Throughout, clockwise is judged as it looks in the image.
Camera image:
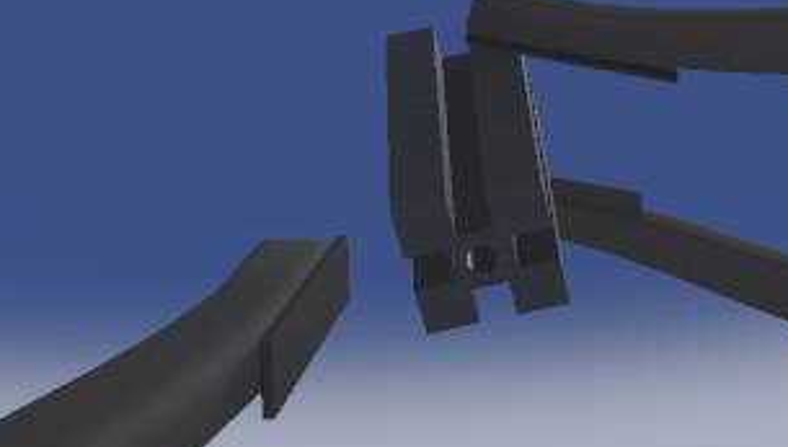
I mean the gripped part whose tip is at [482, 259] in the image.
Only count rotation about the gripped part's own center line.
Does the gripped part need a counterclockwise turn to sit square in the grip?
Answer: no
